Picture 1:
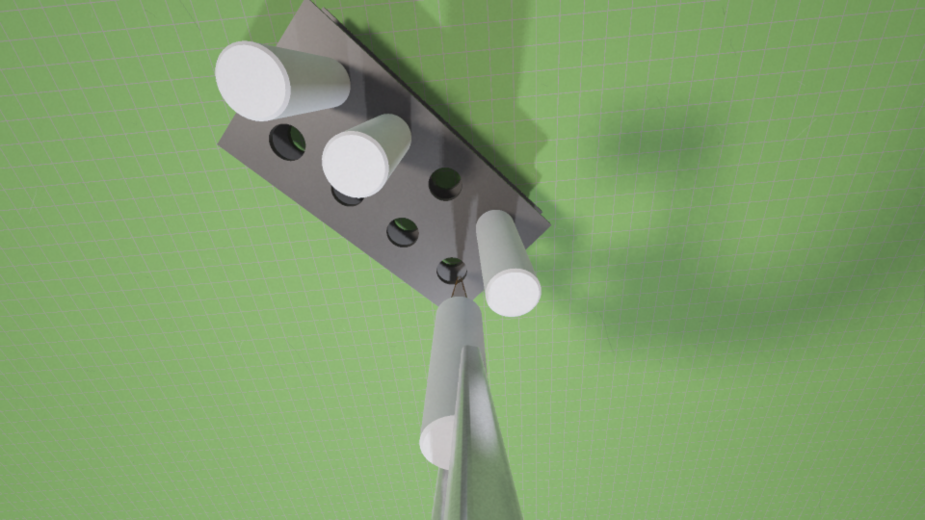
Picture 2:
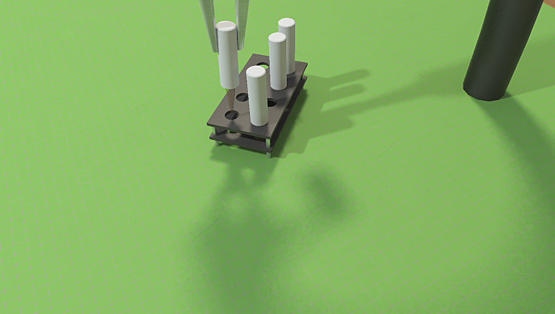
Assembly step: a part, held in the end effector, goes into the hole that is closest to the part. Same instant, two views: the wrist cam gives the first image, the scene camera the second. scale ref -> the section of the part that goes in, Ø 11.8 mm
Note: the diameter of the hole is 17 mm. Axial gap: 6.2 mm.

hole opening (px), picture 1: (451, 271)
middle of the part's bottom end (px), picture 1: (459, 277)
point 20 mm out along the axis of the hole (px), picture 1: (451, 289)
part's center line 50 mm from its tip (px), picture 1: (458, 328)
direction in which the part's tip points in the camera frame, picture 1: [0.00, -0.38, 0.93]
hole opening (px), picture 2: (232, 114)
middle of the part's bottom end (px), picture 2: (231, 113)
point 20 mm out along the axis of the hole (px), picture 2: (230, 101)
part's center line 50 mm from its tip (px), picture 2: (229, 76)
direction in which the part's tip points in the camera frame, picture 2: [-0.02, 0.71, 0.70]
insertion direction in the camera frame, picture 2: [0.02, 0.69, 0.73]
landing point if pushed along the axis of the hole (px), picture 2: (232, 117)
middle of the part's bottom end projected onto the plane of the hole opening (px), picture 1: (459, 272)
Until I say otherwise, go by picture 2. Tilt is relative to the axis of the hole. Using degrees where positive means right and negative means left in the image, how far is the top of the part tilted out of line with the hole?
3°
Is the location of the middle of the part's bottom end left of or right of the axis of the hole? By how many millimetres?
right, 0.2 mm
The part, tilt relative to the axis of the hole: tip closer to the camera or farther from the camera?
closer
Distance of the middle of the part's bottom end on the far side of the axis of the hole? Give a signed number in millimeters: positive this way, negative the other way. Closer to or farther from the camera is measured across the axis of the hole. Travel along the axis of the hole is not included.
-4.2
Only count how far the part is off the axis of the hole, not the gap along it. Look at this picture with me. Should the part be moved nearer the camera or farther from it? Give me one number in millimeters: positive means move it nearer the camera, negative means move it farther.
-4.2 mm
